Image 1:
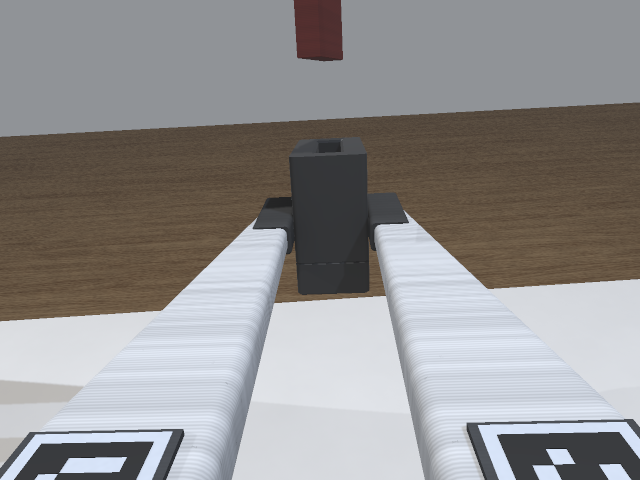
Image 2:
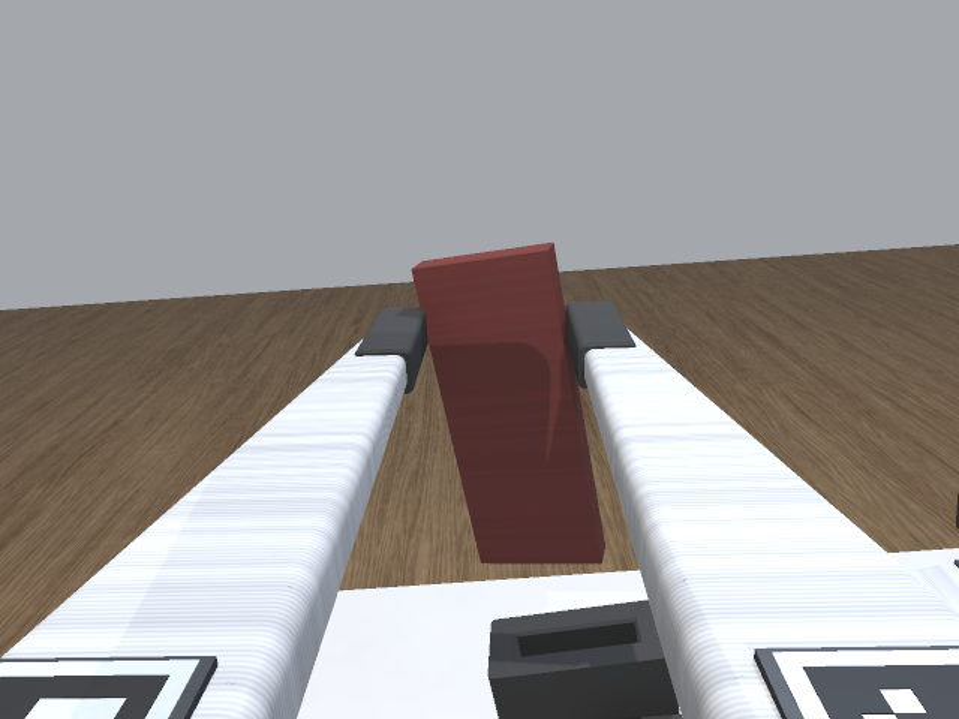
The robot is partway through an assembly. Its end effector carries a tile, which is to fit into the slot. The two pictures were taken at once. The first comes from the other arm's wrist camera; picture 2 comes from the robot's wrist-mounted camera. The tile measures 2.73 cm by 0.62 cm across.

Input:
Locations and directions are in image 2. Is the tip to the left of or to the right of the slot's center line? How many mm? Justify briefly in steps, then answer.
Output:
Tip at (542, 555), slot at (575, 637)
Gap along the axis ≈ 23.8 mm
Pushed straight in, it lands at (560, 641)
Its miss has a component of 15.8 px to the left
Scale that way ≈ 4.31 px/mm
Offset = 15.8 / 4.31 = 3.7 mm
Final answer: 3.7 mm left

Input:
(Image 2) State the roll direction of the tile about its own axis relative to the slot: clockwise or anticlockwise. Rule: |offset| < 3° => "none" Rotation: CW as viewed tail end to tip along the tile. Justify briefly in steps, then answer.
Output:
Across its tip, its midline runs from (484, 555) to (603, 555)
Matched to the slot, that would run from (482, 564) to (604, 547)
So it's rolled about 13° clockwise
Final answer: clockwise

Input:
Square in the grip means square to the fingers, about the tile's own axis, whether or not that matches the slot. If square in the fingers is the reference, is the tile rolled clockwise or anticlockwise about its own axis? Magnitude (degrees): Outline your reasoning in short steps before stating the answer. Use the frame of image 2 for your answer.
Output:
Across its tip, its midline runs from (484, 555) to (603, 555)
Square in the fingers, that would run from (482, 565) to (603, 546)
So it's rolled about 15° clockwise
Final answer: 15° clockwise

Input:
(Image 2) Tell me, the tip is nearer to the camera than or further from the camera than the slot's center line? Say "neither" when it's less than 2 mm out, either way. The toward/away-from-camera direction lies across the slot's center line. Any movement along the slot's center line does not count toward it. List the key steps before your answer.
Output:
Image 2: tip at (542, 555), slot at (575, 637)
Image 1: tip at (322, 59), slot at (328, 145)
Let g be the gap along the axis, d the offset away from image 2's camera, and s the offset to the right in image 2
s ≈ -3.7 mm
In image 2 it looks 17.7 mm out along the axis: 0.76 g + 0.65 d + 0.01 s = 17.7
In image 1 it looks -0.8 mm across the axis (right is positive): 1.0 d + 0.06 s = -0.8
Solving: g = 23.8 mm, d = -0.6 mm
Final answer: neither
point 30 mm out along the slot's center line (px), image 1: (323, 34)
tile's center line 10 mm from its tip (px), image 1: (320, 20)
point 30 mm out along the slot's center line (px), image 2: (554, 527)
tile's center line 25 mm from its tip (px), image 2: (522, 456)
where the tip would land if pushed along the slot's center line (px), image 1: (325, 144)

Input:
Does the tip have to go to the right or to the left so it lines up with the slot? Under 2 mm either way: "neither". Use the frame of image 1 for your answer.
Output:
neither
